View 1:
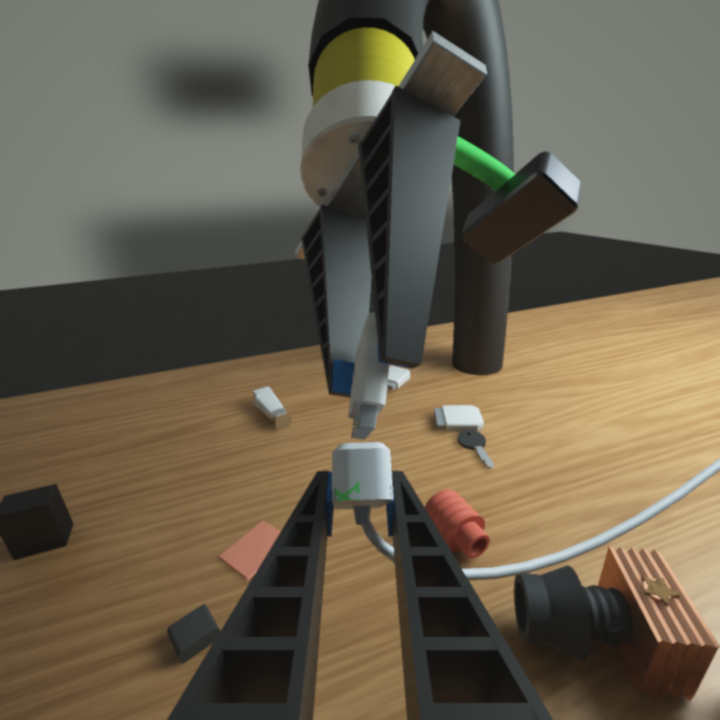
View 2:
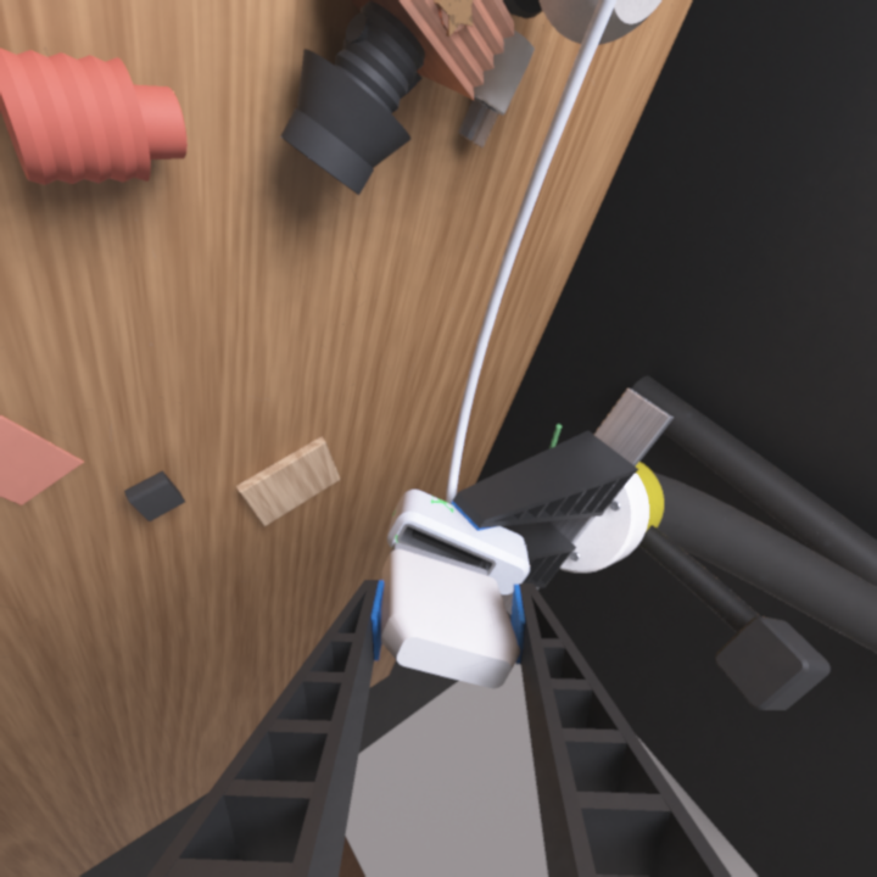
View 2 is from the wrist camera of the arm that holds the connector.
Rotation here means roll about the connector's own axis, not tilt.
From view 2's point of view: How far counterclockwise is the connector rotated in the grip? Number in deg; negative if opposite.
-22

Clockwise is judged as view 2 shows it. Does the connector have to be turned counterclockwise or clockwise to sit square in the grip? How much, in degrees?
counterclockwise, 22 degrees
